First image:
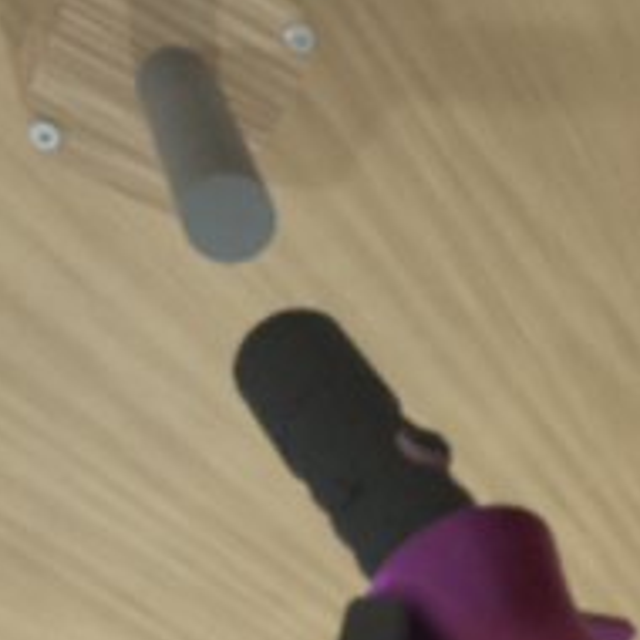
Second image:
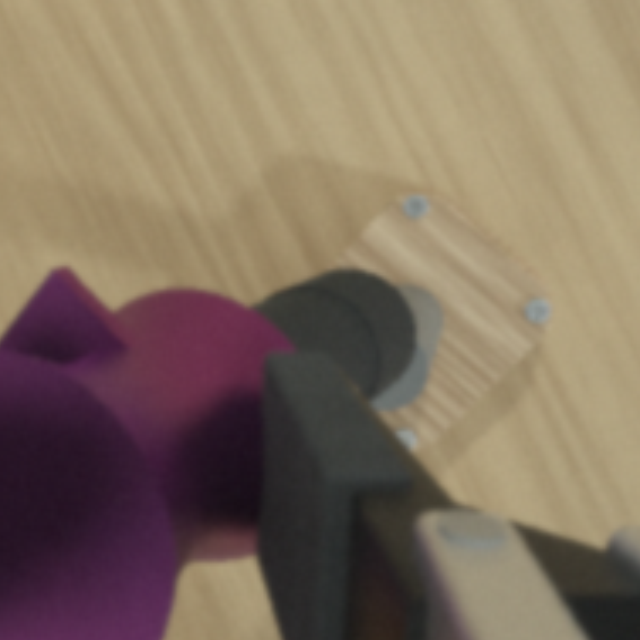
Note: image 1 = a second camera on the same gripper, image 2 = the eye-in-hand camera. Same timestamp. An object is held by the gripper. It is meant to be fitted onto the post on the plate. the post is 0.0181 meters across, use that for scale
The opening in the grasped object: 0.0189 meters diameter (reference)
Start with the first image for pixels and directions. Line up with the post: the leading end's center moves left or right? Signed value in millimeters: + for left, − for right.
1.0

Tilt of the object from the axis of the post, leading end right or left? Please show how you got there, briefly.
Leading end at (292, 363)
50 mm back along its center line: (411, 526)
If it were straight, that would be at (364, 543)
The difference has a component of 49.9 px right
At about 6.21 px/mm, that's 49.9 / 6.21 = 8.0 mm
Its rear end leans asin(8.0 / 50) = 9° that way, so its leading end points left
Answer: left

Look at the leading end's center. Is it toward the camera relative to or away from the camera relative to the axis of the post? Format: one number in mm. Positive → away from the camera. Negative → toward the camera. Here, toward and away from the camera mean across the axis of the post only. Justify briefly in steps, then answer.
The first image: leading end at (292, 363), post at (229, 220)
The second image: leading end at (351, 332), post at (382, 367)
Let g be the gap along the axis, d the offset away from the first image's camera, and s the offset to the right in the first image
s ≈ 1.0 mm
In the first image it looks 26.2 mm out along the axis: 0.49 g + 0.87 d = 26.2
In the second image it looks -3.3 mm out along the axis: 0.24 g - 0.84 d + 0.49 s = -3.3
Solving: g = 30.2 mm, d = 13.1 mm
Answer: 13.1
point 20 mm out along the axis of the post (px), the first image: (251, 275)
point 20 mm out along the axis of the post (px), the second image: (370, 390)
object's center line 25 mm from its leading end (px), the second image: (304, 359)
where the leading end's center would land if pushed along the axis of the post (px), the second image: (370, 304)
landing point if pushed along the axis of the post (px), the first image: (257, 277)

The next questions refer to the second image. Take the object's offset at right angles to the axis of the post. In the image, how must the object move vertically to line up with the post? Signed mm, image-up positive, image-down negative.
-12.8 mm

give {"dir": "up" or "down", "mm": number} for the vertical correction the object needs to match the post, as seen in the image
{"dir": "down", "mm": 12.8}
